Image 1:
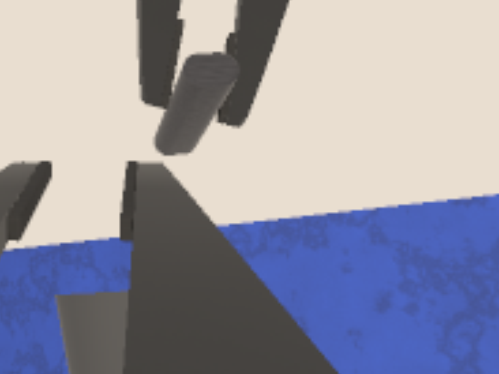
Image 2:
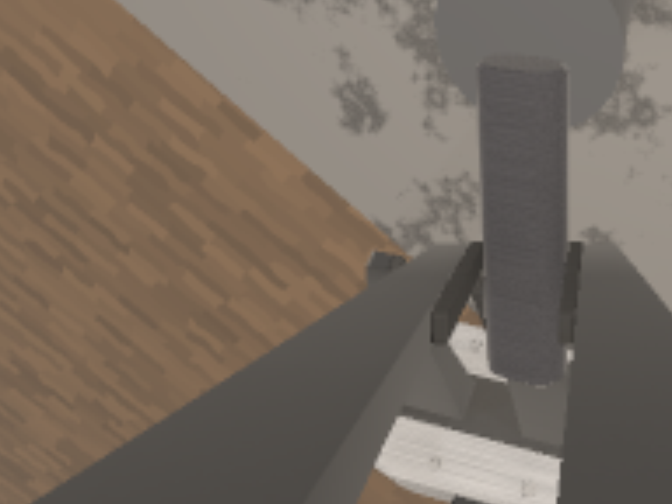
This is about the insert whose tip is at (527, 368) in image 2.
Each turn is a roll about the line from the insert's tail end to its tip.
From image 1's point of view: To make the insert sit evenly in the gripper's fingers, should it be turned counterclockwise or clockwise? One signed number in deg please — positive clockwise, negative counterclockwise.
19
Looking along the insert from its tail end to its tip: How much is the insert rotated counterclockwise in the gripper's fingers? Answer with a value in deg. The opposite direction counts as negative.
-19
